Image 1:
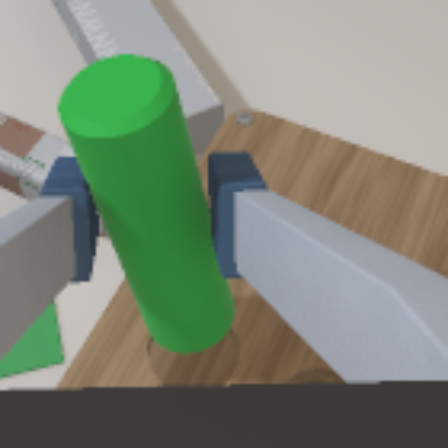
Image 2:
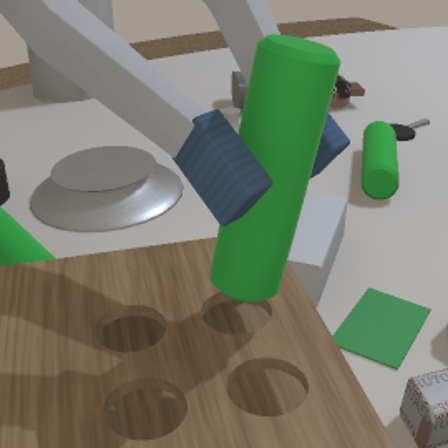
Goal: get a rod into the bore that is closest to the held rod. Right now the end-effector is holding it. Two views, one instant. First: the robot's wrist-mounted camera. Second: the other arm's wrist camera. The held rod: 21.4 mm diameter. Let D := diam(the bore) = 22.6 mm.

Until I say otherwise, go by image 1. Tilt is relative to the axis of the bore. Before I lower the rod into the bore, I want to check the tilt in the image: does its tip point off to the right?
Yes

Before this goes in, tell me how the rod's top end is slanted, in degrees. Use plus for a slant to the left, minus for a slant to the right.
+8°

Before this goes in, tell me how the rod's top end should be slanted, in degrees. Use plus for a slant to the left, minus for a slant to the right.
-8°

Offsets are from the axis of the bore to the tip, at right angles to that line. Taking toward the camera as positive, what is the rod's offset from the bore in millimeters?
-3.0 mm

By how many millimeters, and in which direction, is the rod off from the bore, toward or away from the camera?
3.0 mm away from the camera

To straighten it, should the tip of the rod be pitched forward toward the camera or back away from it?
The tip should be pitched back away from the camera.
